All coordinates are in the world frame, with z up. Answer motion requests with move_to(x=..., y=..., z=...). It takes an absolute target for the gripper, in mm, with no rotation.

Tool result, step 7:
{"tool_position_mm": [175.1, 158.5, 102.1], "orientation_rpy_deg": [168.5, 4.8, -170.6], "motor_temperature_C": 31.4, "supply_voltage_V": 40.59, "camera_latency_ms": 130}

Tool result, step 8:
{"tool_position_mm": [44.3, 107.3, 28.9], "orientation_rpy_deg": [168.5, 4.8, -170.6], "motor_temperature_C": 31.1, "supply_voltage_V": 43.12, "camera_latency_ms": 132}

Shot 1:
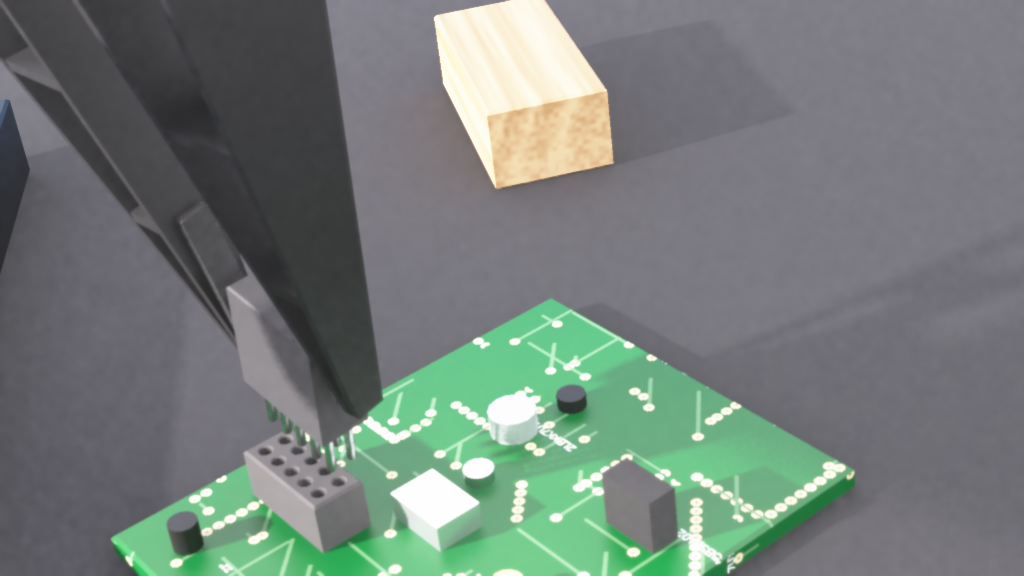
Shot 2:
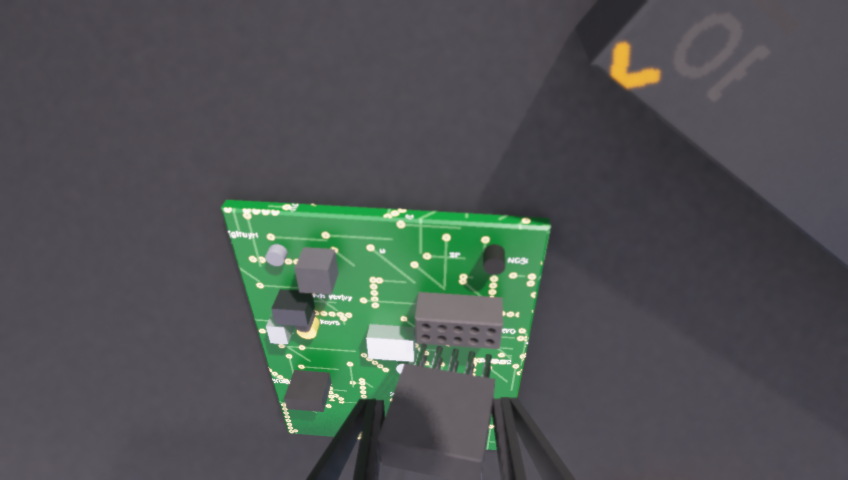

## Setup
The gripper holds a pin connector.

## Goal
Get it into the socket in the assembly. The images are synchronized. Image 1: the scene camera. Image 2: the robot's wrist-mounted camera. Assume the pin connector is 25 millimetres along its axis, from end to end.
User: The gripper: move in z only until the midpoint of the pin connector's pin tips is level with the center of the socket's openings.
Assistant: move_to(x=44.3, y=107.3, z=25.0)
